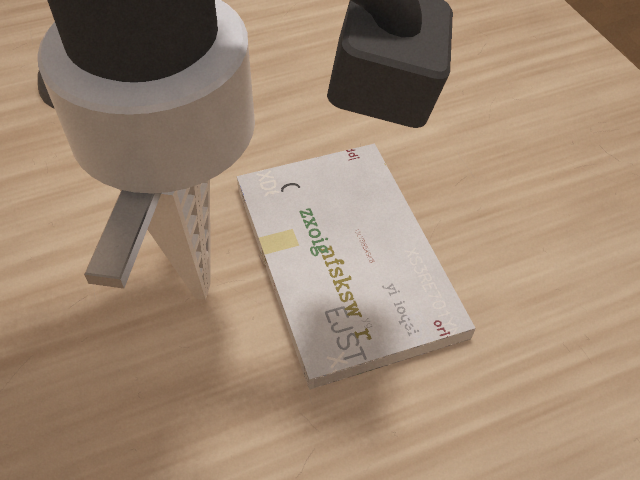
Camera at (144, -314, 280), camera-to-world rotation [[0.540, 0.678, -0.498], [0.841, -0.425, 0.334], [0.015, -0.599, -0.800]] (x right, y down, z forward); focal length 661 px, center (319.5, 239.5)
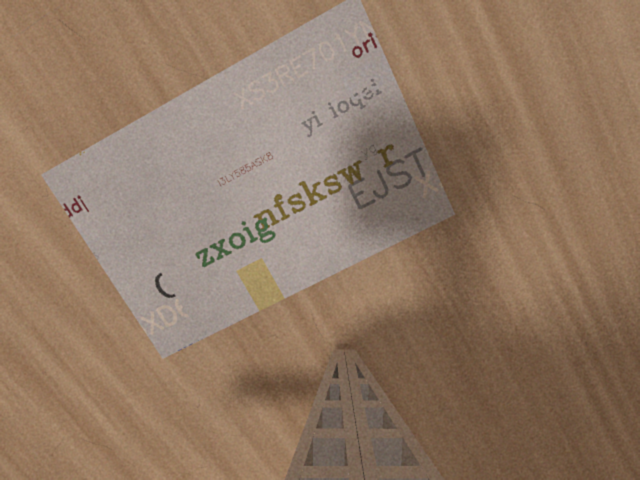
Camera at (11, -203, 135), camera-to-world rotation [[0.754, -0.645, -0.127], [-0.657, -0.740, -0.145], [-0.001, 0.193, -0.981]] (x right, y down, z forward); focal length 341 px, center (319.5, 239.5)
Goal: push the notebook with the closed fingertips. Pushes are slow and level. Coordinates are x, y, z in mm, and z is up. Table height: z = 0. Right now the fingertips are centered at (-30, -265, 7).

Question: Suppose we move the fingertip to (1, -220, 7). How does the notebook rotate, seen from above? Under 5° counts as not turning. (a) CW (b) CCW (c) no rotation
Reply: b

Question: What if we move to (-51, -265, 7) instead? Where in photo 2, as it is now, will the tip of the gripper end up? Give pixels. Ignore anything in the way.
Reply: (305, 385)
